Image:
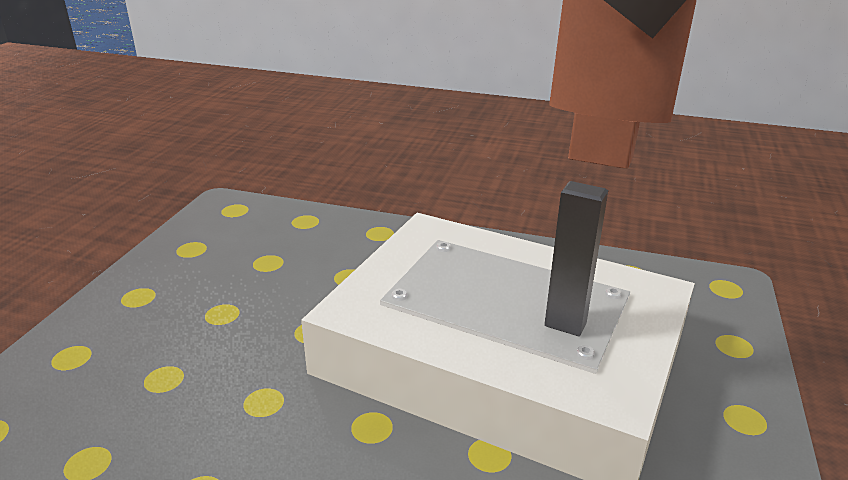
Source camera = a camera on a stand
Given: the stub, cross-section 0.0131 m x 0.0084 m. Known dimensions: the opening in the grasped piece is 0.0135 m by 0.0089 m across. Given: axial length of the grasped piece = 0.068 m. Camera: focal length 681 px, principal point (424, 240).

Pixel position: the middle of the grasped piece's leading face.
(600, 158)

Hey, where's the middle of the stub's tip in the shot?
(585, 188)

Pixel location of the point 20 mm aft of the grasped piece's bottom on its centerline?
(611, 92)

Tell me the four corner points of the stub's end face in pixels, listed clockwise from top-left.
(570, 181), (605, 188), (600, 196), (564, 189)

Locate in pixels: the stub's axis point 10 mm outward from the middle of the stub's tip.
(589, 159)

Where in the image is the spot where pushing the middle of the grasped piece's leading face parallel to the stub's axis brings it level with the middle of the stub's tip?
(595, 193)

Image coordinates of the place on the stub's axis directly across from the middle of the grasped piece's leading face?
(590, 153)

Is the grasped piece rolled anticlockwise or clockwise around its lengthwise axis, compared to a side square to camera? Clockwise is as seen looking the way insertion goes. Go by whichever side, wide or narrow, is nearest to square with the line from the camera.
clockwise

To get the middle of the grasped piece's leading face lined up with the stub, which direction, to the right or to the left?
left

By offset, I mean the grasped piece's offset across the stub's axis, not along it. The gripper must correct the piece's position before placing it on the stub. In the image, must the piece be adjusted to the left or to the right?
To the left

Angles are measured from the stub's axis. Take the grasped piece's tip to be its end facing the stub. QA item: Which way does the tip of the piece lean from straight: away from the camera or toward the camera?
The tip leans 6° toward the camera.

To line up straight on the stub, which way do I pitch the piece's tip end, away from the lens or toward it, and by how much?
Away from the lens, 6°
